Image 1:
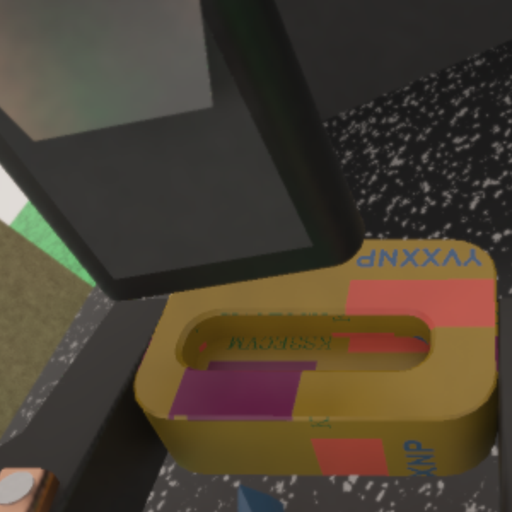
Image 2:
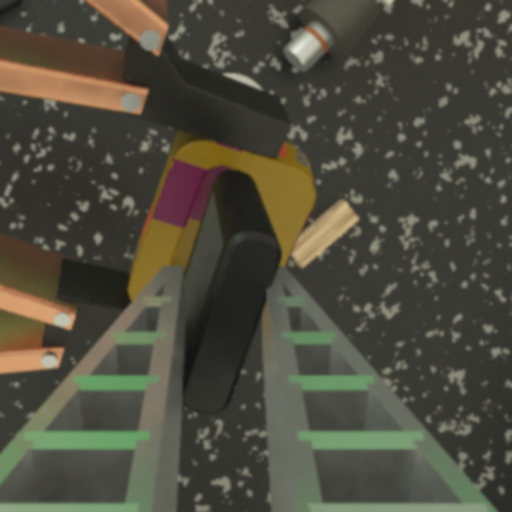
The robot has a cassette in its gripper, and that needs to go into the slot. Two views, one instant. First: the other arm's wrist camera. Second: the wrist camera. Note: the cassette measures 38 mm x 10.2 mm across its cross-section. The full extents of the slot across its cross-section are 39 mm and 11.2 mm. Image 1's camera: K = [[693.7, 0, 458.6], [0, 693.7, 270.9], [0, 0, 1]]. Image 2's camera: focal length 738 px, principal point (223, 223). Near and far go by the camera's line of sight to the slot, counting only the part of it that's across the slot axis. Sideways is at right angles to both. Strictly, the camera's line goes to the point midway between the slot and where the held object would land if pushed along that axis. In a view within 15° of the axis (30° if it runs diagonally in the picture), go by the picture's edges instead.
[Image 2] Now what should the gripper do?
Swing the cassette's rear end 4 degrees to the left and 9 degrees away from the viewer, pivoting on its leading end. Roll it 2 degrees clockwise, as seen from its rear end. Move the cassette 2.3 mm to the left and 6.4 mm away from the viewer. Then slide it straight in.
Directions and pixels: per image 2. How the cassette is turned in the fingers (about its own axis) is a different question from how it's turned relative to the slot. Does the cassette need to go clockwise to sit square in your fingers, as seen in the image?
No
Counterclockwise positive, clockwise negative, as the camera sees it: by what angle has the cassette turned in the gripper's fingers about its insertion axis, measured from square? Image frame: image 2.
-17°
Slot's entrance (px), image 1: (306, 338)
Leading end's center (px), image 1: (236, 263)
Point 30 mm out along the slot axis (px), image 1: (261, 185)
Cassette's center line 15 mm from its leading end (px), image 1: (185, 178)
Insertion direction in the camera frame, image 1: [0.03, 0.71, 0.71]
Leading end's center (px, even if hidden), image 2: (215, 244)
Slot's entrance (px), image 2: (206, 233)
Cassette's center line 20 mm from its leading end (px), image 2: (220, 278)
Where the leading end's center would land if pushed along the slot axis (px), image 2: (215, 212)
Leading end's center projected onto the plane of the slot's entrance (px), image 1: (263, 337)
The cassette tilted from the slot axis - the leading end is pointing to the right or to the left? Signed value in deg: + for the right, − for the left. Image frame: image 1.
9
